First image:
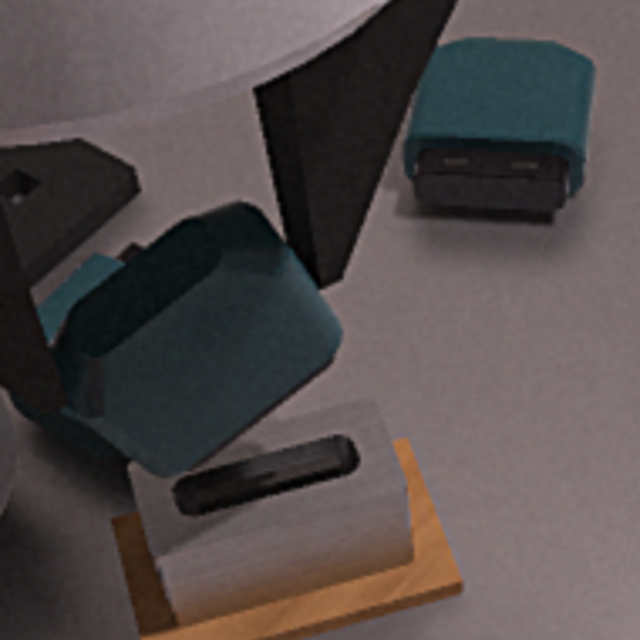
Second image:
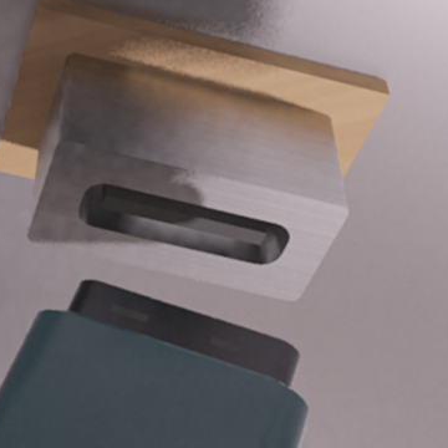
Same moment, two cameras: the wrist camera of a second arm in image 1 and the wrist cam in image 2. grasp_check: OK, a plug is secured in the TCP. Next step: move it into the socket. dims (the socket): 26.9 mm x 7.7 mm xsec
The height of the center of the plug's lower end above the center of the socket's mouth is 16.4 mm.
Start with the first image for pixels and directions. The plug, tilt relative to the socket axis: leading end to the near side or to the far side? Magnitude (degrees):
16° to the far side
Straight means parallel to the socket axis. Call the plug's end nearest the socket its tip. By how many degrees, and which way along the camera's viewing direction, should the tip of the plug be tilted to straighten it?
16° toward the camera
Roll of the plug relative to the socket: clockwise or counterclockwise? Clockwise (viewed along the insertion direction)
counterclockwise
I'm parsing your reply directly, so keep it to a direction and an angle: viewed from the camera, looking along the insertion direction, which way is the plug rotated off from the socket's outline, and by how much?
counterclockwise 15°
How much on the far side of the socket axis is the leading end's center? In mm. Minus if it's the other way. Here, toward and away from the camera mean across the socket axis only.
0
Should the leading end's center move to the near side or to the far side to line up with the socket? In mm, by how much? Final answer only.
0 mm
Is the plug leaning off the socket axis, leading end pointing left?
no
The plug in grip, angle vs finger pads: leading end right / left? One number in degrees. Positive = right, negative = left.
21
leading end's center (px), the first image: (249, 399)
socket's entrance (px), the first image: (266, 475)
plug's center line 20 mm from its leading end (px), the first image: (193, 339)
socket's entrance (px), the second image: (184, 225)
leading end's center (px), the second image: (186, 324)
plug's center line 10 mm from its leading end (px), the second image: (156, 398)
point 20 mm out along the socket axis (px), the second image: (186, 348)
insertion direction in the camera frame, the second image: [0.07, -0.64, 0.76]
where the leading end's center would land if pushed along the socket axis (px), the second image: (184, 225)
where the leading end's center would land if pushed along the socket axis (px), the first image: (266, 475)
